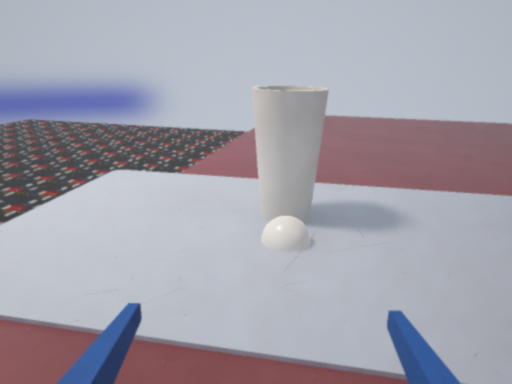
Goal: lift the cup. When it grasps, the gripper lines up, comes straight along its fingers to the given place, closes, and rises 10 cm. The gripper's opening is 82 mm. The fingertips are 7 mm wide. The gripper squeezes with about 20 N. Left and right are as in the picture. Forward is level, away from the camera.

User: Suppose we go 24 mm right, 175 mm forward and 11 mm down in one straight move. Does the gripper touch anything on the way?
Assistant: No.
